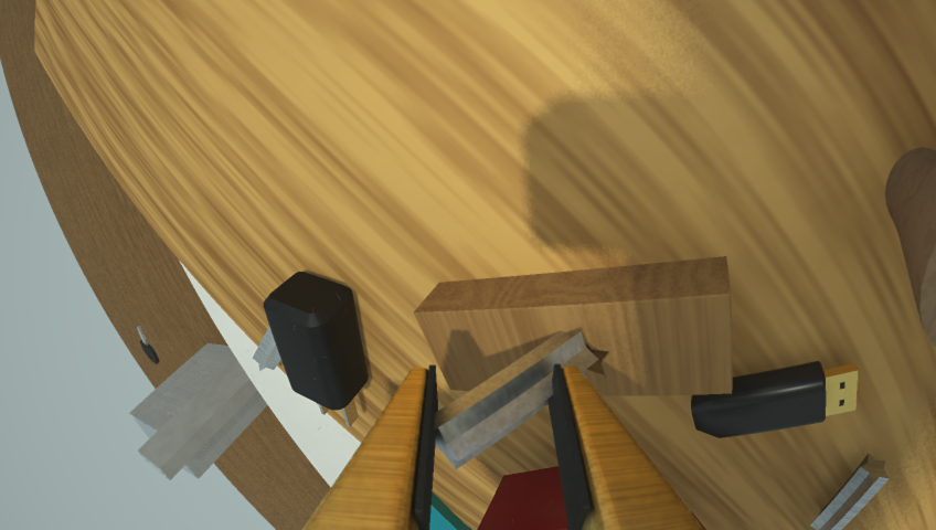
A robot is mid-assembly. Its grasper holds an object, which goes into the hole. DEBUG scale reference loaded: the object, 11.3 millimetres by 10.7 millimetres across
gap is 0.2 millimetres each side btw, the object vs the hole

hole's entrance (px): (585, 359)
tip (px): (578, 350)
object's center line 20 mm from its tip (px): (507, 401)
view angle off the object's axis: 57°
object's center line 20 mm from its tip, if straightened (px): (551, 420)
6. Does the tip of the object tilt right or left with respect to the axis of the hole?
right
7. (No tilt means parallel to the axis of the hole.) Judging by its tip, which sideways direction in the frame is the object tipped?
Right
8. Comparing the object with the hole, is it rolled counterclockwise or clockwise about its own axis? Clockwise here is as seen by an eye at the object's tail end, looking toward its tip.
clockwise
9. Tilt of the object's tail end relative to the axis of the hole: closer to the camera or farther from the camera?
farther
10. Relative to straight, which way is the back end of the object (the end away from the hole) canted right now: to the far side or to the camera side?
Far side
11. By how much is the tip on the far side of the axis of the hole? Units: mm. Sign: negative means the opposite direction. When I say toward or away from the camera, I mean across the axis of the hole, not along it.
-4.5
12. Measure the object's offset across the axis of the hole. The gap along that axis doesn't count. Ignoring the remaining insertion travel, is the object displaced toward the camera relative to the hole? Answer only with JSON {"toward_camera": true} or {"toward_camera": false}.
{"toward_camera": true}
